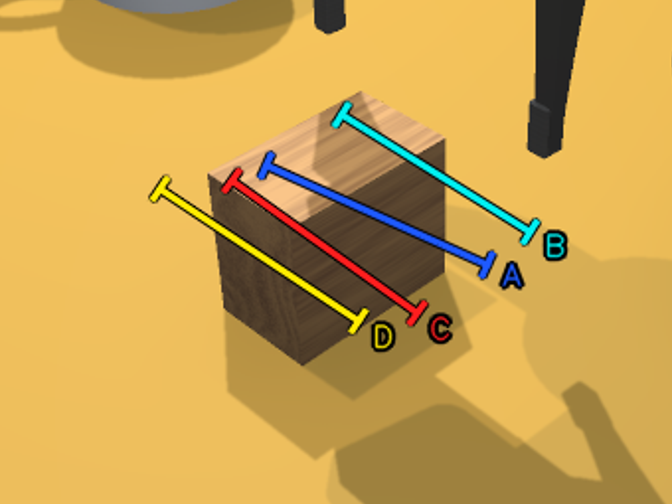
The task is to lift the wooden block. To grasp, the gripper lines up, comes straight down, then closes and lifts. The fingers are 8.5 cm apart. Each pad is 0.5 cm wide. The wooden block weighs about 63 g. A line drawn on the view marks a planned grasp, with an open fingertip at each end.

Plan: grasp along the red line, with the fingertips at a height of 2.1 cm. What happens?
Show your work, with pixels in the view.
Open fingertips: [231, 180] and [417, 313]
Way in: clear.
The fingers overlap it by 2.9 cm from their tips.
Width at the pads: 3.5 cm
Once gripped, the pads press on it head-on.
Weight: about 63 g
Center of mass: [332, 225], 0.5 cm horizontally from the middle of where it's gripped
The pads can hold that.
Answer: It's held firmly, and lifts cleanly.
